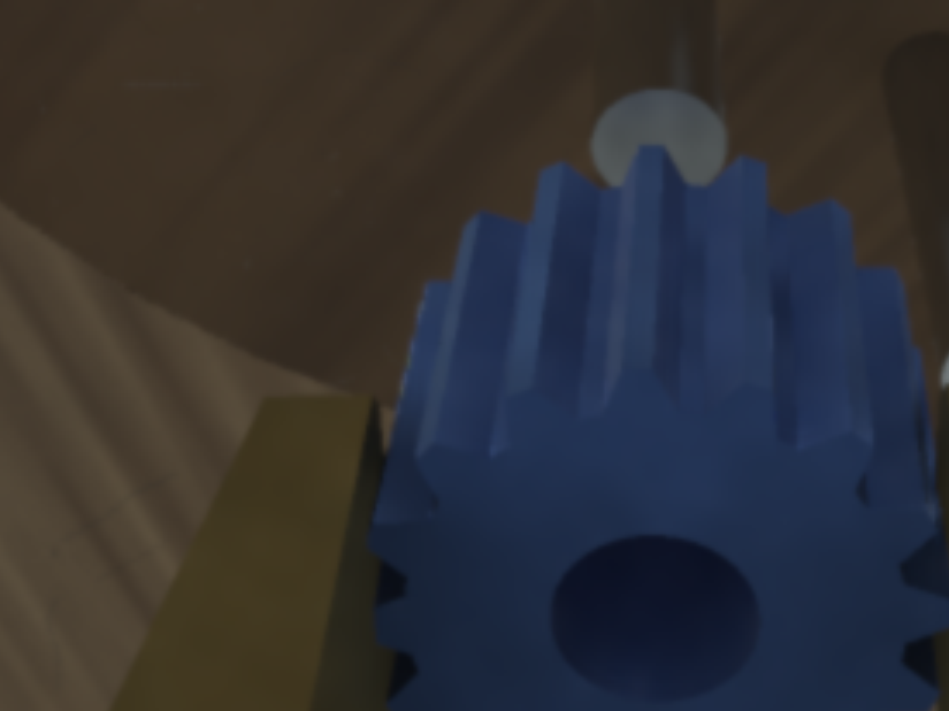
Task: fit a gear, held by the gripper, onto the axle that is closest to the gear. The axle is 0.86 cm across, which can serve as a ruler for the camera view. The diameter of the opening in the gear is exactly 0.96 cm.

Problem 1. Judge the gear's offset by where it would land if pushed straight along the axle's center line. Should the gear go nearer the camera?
No

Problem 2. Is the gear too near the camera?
Yes

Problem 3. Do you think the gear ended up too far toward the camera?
Yes

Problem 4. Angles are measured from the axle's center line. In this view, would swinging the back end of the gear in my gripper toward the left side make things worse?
Yes

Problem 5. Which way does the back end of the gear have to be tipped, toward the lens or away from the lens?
Away from the lens

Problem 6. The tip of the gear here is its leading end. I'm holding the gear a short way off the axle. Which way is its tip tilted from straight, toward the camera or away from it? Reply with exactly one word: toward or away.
away

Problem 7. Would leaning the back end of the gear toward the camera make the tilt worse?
Yes
